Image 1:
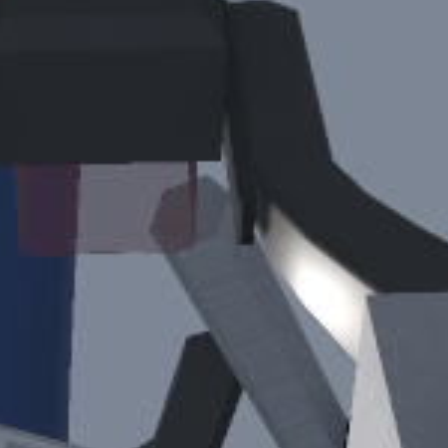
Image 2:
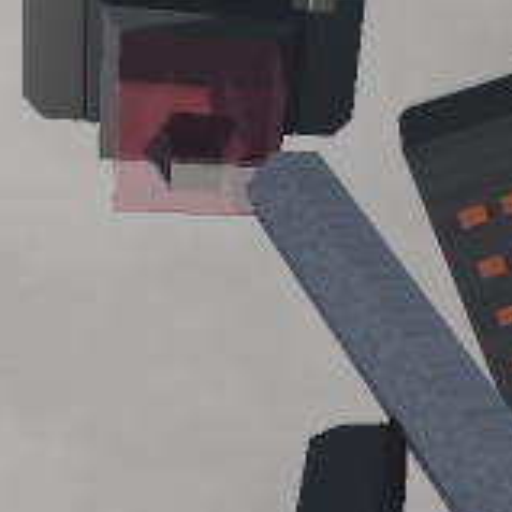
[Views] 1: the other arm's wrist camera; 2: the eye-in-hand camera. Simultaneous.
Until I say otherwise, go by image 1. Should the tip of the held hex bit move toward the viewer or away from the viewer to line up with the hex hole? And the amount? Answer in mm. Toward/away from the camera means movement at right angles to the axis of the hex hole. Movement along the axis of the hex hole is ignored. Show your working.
Image 1: tip at x=191, y=211, hex hole at x=107, y=195
Image 2: tip at x=284, y=181, hex hole at x=198, y=154
Let g be the gap along the axis, d the offset away from image 1's camera, and s the offset to the right in image 1
s ≈ 6.7 mm
In image 1 it looks 1.5 mm out along the axis: 0.65 g - 0.76 d + 0.04 s = 1.5
In image 2 it looks 2.4 mm out along the axis: 0.48 g + 0.88 d + 0.05 s = 2.4
Solving: g = 2.8 mm, d = 0.8 mm
Final answer: toward, 0.8 mm
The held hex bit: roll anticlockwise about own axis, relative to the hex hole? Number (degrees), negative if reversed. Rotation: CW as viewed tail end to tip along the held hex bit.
-7
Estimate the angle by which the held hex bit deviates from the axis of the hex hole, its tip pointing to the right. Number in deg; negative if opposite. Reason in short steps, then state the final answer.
Tip at x=191, y=211
30 mm back along its center line: x=285, y=382
If it were straight, that would be at x=184, y=423
The difference has a component of 101.5 px to the right
At about 10.48 px/mm, that's 101.5 / 10.48 = 9.7 mm
Its tail end leans asin(9.7 / 30) = 19° that way, so its tip points to the left
Final answer: -19
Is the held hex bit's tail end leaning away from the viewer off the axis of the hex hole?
yes
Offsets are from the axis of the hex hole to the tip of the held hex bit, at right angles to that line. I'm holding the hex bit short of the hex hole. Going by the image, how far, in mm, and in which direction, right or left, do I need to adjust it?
6.7 mm, left
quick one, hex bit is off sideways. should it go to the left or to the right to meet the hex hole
to the left
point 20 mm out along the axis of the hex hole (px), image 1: x=111, y=348
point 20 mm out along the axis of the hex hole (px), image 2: x=205, y=290
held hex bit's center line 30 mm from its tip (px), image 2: x=457, y=427
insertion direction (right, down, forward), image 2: [-0.26, -0.54, 0.80]
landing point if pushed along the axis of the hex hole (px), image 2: x=282, y=165
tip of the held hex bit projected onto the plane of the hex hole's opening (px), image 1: x=192, y=187
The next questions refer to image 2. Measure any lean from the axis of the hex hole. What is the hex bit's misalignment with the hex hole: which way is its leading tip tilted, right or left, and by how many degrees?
Left, 18 degrees
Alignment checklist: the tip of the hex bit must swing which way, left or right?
right
